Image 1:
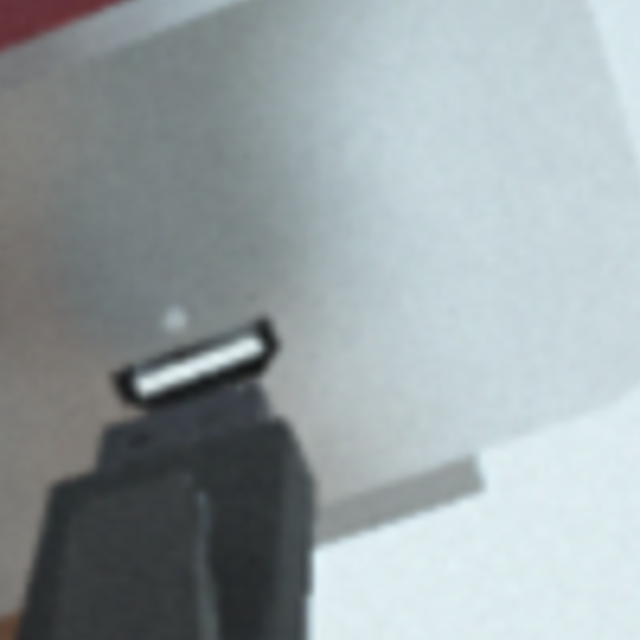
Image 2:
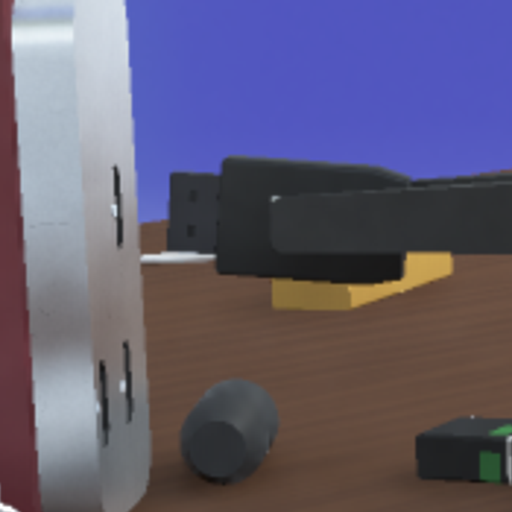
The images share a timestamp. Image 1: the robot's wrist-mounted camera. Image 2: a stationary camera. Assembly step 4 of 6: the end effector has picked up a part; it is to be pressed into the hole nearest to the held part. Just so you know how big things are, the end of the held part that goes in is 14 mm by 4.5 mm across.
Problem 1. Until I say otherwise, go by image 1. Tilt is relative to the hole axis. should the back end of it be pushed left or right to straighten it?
right
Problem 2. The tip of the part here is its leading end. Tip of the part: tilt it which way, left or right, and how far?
5.9° to the left
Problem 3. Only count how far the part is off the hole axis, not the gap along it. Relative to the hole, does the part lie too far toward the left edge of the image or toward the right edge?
It lies too far toward the left edge.
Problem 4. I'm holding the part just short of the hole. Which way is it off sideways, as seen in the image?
Left.
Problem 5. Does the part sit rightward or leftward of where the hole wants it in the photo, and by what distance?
Leftward, 0.9 mm
